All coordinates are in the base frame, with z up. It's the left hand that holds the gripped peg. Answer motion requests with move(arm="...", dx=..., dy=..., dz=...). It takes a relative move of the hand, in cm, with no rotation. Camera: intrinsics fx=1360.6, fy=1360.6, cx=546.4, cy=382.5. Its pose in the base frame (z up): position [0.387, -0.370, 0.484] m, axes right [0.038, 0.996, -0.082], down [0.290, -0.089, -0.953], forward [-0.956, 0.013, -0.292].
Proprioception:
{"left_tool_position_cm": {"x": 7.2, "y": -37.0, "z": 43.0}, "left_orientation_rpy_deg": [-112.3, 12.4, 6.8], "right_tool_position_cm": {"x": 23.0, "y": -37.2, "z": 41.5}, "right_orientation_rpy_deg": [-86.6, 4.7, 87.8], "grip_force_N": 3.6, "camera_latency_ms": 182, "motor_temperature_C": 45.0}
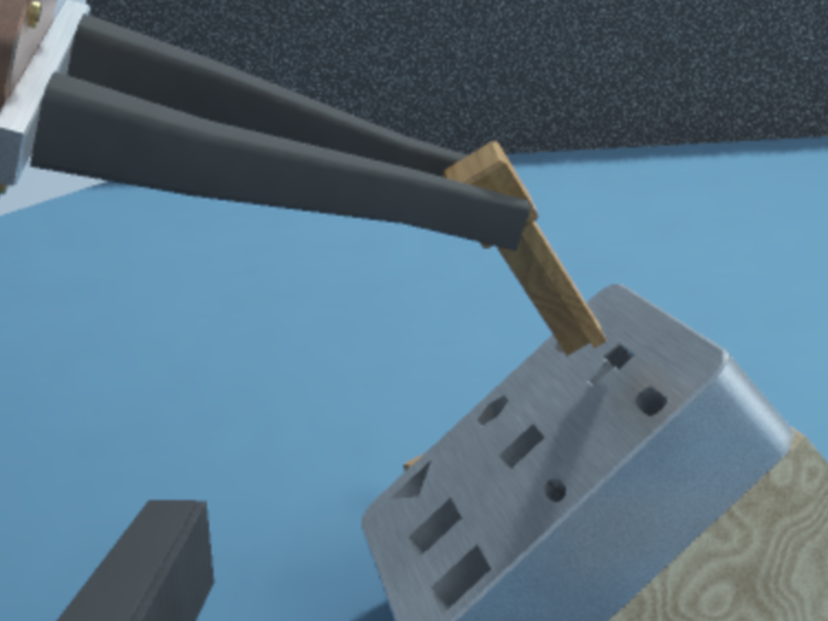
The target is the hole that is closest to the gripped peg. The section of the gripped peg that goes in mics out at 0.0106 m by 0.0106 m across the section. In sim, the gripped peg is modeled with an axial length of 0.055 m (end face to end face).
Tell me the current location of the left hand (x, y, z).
{"x": 7.2, "y": -37.0, "z": 43.0}
